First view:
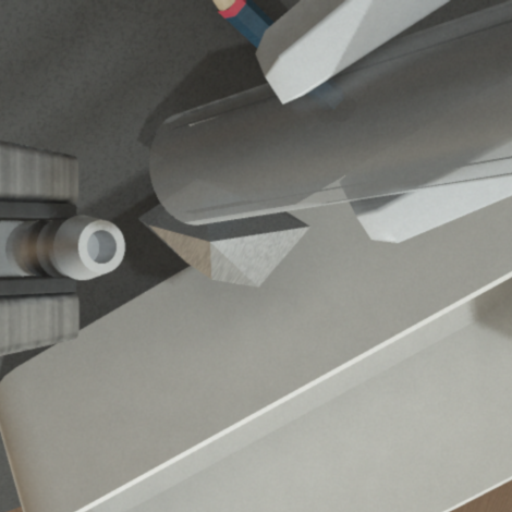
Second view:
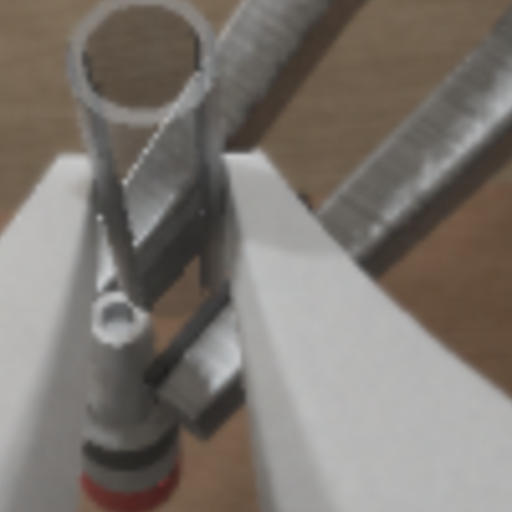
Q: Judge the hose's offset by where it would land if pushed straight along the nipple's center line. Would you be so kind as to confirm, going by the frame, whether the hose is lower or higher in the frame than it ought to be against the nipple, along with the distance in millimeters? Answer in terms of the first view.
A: Higher, 8 mm
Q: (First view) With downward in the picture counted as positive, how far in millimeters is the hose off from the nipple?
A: -8 mm
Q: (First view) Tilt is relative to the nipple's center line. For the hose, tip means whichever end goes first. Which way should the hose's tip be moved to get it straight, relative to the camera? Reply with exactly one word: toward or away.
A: away
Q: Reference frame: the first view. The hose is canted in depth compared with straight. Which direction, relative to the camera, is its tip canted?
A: Toward the camera
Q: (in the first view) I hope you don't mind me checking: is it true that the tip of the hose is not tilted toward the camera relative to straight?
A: No
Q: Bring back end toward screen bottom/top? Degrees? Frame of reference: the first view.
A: Toward screen bottom, 3°
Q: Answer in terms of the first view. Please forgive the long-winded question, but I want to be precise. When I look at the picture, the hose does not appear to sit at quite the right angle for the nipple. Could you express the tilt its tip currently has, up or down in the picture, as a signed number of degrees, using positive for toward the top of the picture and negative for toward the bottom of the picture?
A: -3°
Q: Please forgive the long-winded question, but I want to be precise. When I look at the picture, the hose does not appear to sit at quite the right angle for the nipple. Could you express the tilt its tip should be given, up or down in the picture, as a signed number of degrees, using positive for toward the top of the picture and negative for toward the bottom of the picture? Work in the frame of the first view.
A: +3°
